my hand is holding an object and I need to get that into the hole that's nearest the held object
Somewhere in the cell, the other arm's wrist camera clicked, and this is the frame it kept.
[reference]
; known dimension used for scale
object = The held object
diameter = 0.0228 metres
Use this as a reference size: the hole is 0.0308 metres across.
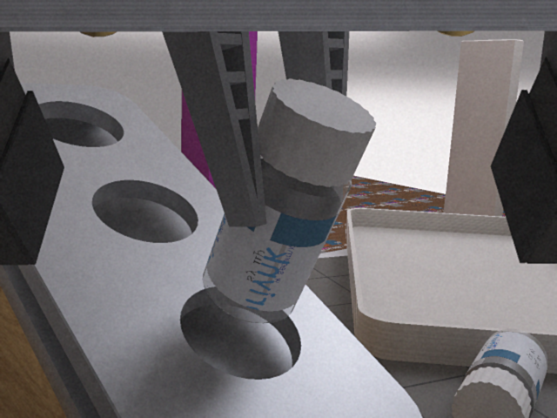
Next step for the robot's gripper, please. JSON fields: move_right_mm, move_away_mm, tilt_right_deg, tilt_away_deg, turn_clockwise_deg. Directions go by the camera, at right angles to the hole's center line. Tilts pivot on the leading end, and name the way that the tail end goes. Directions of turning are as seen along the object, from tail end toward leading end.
{"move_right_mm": 2.1, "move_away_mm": -0.7, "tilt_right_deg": 0, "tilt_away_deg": 0, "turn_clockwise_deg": 0}
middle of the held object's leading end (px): x=247, y=294
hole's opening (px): x=242, y=329
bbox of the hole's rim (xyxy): [180, 286, 301, 379]
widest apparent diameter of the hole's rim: 126 px
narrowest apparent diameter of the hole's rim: 85 px
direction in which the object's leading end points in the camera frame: [-0.33, 0.81, 0.49]
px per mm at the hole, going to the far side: 2.8
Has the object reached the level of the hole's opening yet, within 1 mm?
no
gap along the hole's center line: 10 mm
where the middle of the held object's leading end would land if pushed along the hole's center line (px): x=234, y=323
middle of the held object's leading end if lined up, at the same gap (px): x=254, y=299
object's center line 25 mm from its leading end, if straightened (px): x=282, y=208
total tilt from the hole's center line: 0°
